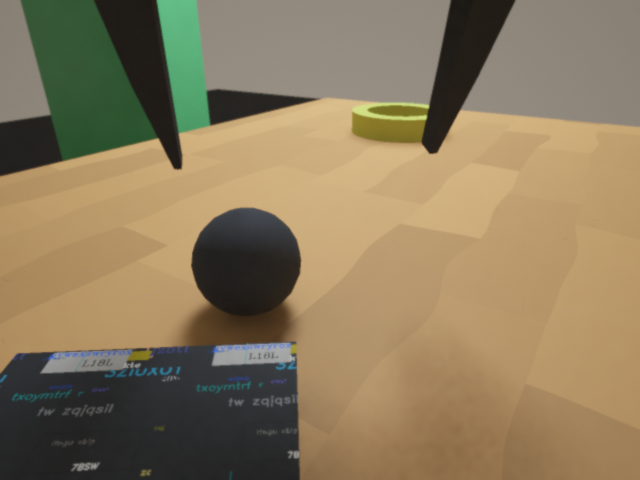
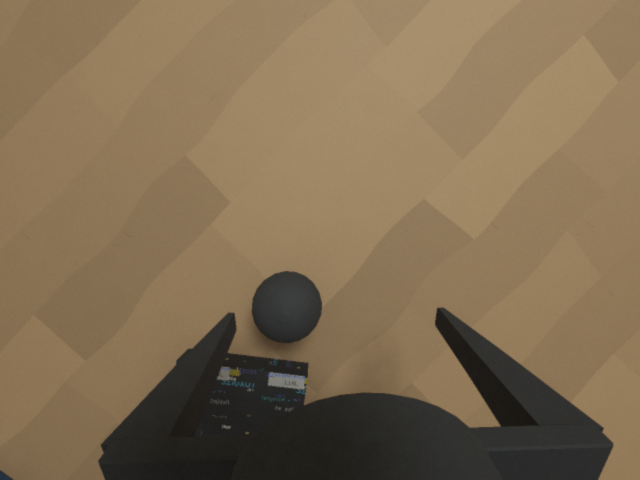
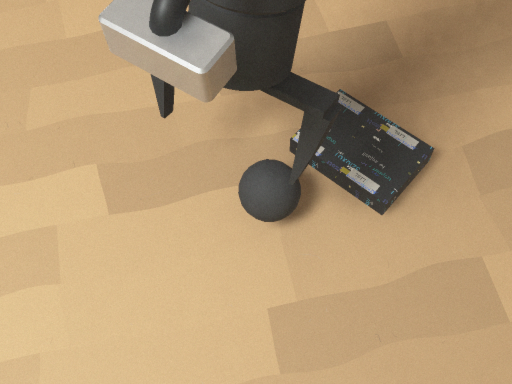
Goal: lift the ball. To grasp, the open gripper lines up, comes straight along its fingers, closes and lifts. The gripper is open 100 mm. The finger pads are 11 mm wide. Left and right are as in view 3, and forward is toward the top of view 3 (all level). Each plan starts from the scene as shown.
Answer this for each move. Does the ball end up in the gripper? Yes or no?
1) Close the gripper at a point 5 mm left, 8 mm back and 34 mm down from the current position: No
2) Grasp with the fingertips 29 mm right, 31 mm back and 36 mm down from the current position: No
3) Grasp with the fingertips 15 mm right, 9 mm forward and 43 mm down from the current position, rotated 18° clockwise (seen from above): Yes
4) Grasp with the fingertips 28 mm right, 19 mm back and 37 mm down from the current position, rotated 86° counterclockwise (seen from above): Yes
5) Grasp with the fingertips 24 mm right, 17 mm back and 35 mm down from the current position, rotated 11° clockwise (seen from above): Yes
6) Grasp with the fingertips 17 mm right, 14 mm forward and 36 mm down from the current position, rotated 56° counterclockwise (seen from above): No
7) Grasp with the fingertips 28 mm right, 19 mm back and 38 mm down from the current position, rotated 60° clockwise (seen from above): Yes
